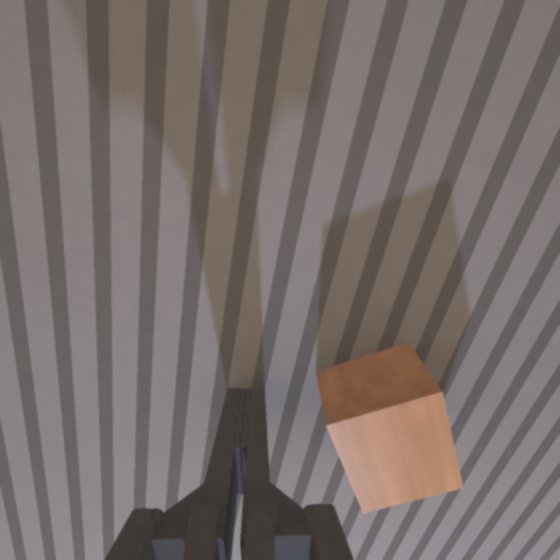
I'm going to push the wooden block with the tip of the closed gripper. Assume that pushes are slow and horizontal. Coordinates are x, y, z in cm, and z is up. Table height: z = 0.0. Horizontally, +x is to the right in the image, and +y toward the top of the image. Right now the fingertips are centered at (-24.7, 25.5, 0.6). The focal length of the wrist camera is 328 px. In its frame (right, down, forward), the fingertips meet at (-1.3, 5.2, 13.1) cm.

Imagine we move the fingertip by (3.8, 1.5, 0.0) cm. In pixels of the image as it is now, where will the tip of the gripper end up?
(344, 379)

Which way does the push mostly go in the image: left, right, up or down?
right

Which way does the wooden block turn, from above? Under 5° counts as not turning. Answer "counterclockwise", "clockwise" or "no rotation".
clockwise
